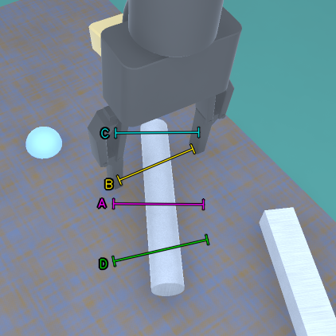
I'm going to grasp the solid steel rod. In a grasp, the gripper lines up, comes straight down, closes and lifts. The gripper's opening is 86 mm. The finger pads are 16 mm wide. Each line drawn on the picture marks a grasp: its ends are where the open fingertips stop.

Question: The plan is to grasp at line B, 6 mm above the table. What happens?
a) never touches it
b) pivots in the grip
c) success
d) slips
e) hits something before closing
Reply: b
